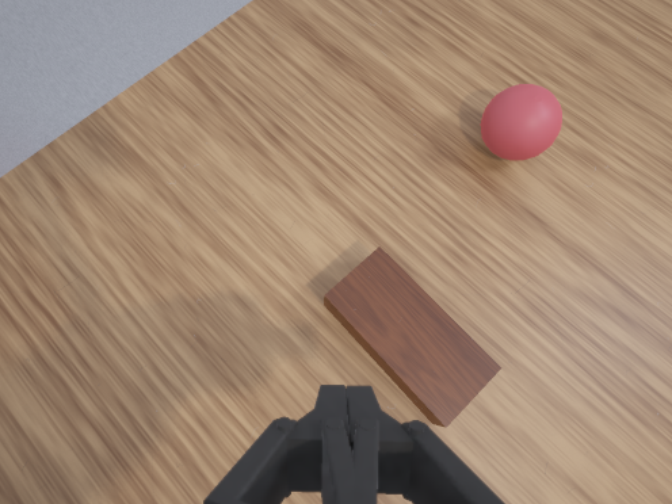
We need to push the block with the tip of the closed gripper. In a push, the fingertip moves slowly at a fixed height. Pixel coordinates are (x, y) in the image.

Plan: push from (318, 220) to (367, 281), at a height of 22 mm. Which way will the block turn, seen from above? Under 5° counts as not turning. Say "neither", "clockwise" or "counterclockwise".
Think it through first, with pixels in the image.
In the image, it goes mostly down.
The center of mass is at (405, 334).
The push's line passes through the center of mass.
Pushing down, through the center of mass, slides it with almost no turn.
Answer: neither
